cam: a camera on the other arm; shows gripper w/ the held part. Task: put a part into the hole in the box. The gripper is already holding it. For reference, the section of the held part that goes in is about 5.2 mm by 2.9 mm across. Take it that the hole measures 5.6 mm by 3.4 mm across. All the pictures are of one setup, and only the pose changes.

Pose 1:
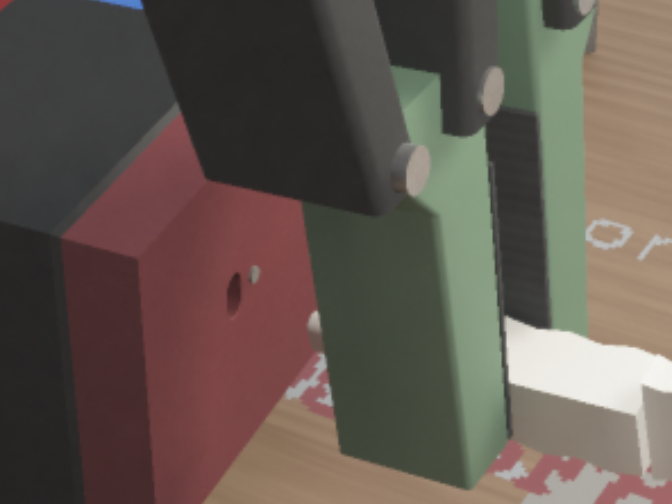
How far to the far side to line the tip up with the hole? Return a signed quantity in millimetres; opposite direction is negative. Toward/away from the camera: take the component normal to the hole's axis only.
-2.6
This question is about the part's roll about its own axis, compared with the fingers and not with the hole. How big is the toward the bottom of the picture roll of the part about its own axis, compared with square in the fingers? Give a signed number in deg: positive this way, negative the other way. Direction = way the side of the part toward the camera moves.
8
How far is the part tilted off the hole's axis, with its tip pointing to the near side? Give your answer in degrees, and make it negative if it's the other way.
-7
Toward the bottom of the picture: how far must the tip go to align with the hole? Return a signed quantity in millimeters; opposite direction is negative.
-1.3
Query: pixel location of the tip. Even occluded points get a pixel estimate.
(315, 330)
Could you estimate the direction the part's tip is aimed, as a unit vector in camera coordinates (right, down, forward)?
[-0.82, -0.17, 0.55]

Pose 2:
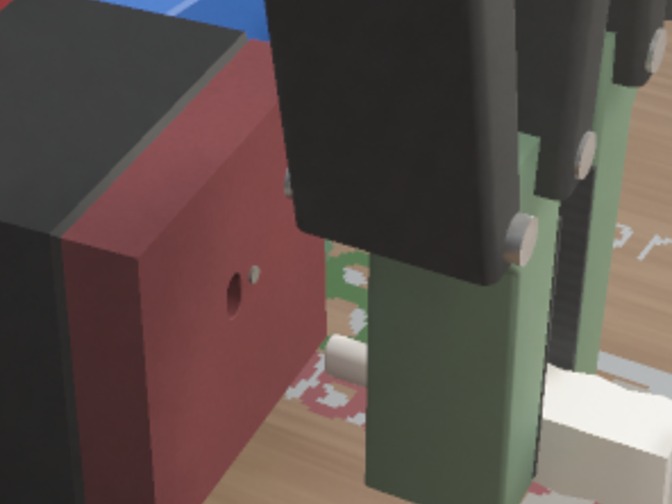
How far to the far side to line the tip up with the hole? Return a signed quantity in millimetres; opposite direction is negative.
-2.8
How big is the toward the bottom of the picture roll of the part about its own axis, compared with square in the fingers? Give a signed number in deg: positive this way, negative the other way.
0
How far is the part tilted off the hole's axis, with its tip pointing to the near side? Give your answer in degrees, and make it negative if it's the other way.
-1
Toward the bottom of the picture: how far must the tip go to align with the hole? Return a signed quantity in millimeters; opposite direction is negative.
-3.4
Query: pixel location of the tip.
(330, 354)
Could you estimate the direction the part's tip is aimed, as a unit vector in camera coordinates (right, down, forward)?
[-0.85, -0.24, 0.47]

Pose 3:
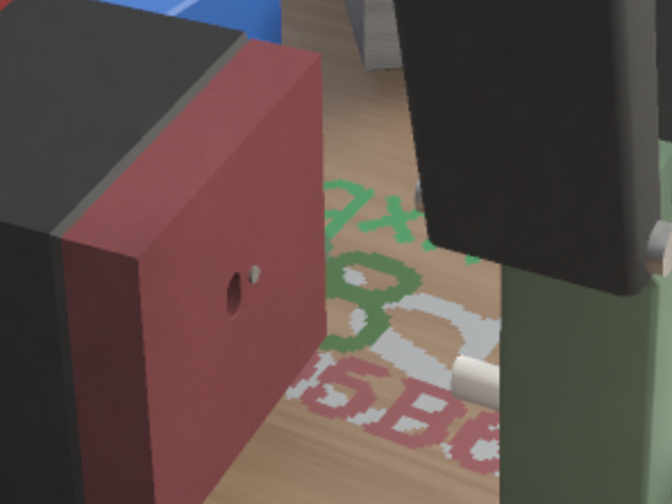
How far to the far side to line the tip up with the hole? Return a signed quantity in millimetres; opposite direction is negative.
-2.3
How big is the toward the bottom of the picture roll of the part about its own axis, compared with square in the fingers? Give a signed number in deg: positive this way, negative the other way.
0
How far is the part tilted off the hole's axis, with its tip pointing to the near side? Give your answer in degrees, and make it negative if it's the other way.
-1
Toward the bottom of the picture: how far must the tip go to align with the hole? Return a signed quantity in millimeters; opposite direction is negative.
-2.1
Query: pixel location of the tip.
(456, 376)
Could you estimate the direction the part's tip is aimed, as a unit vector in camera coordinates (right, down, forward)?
[-0.86, -0.22, 0.46]

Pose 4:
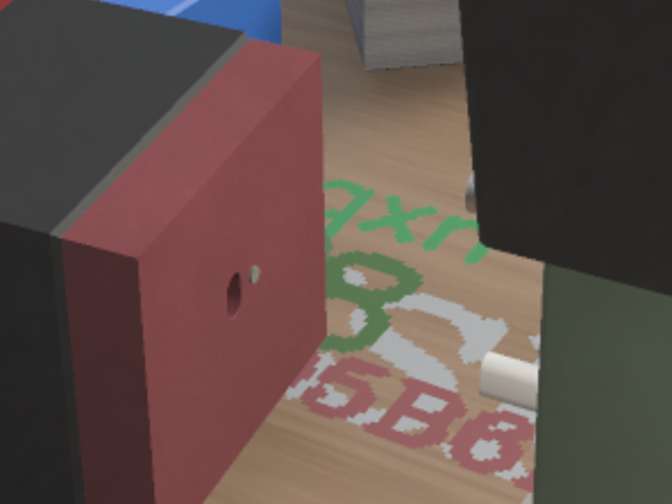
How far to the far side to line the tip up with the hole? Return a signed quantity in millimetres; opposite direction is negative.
-0.5
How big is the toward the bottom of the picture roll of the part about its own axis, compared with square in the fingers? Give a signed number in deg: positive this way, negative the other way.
-6
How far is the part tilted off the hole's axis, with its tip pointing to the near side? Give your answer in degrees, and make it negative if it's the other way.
1
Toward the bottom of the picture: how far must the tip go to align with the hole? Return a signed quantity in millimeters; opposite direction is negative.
-1.0
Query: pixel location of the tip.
(484, 373)
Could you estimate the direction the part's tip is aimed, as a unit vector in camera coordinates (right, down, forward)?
[-0.88, -0.22, 0.43]
